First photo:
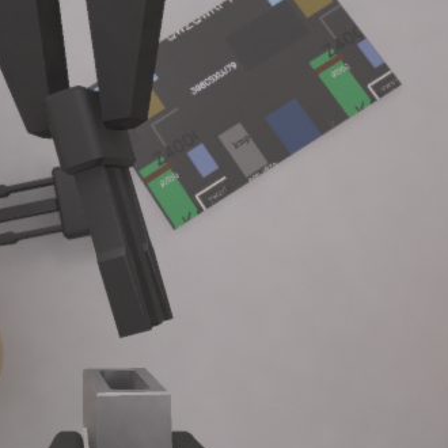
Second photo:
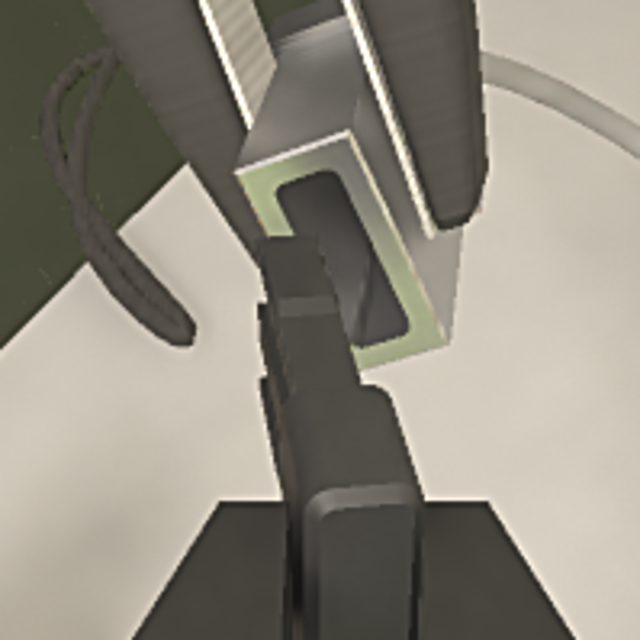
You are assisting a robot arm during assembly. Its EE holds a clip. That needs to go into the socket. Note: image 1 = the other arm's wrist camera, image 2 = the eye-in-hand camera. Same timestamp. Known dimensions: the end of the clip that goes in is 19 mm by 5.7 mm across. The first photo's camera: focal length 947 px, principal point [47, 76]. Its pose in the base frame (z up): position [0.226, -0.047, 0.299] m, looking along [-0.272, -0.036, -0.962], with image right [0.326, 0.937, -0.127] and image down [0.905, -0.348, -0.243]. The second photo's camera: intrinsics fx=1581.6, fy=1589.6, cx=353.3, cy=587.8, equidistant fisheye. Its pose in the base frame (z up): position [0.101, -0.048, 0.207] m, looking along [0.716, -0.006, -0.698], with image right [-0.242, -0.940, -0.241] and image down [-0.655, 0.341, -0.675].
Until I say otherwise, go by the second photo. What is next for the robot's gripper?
Swing the clip's rear end 15 degrees left and 5 degrees farther from the camera, pivoting on its tip. Roll it 24 degrees counterclockwise, as seen from its rear end. Shift the clip 4.1 mm right and 2.0 mm closer to the camera. Then guide it straight in.
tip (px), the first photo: [147, 327]
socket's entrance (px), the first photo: [123, 379]
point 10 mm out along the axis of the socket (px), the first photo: [122, 322]
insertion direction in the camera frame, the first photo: [0.01, 0.99, -0.15]
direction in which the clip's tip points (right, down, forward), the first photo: [0.27, 0.94, -0.22]
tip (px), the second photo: [287, 315]
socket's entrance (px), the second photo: [344, 261]
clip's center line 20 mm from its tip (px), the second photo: [317, 433]
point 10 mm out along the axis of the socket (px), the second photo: [332, 313]
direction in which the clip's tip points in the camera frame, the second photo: [-0.16, -0.64, 0.75]
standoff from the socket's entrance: 9.0 mm
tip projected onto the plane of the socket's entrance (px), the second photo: [300, 267]
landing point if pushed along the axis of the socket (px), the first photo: [148, 379]

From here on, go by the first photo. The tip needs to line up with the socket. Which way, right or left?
left

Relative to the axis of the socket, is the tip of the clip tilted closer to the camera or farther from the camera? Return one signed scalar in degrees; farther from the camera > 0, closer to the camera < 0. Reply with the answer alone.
-3

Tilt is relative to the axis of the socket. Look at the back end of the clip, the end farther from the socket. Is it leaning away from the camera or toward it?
Away
